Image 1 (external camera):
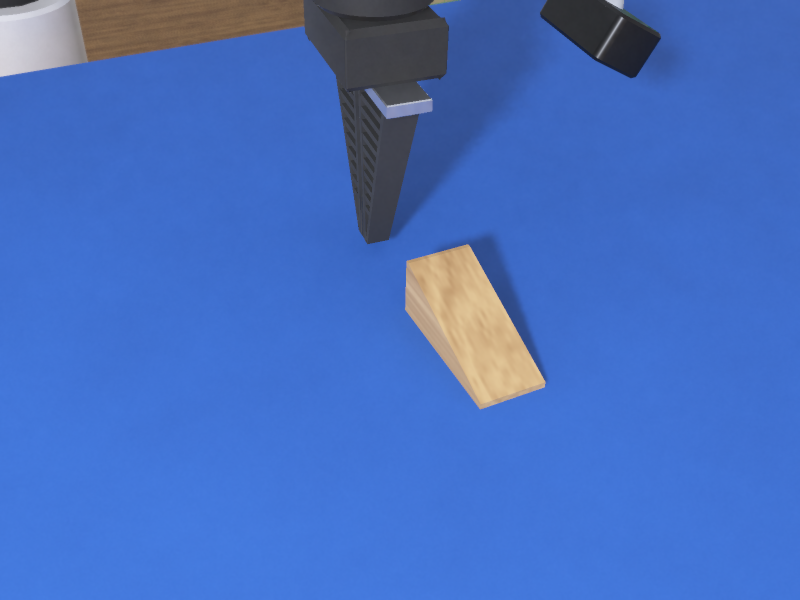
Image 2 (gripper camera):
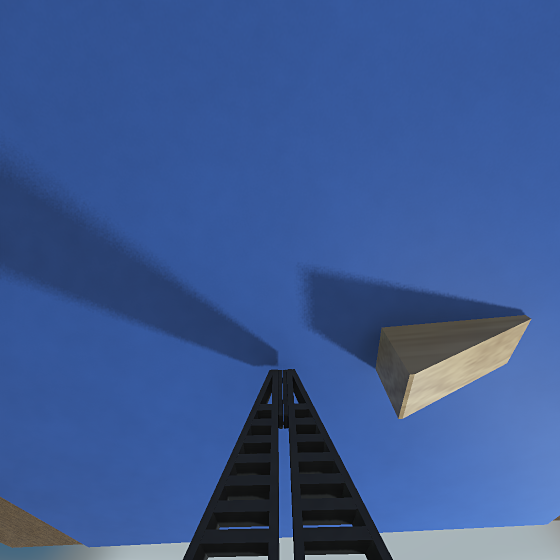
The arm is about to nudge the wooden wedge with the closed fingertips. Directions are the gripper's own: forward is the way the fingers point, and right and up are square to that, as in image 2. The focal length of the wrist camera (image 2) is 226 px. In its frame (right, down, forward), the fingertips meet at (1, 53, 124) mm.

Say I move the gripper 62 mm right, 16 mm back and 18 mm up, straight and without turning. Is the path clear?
No.

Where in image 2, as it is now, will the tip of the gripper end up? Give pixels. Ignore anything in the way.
(421, 376)

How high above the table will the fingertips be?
22 mm

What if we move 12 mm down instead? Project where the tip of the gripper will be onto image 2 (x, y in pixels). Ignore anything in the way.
(282, 390)
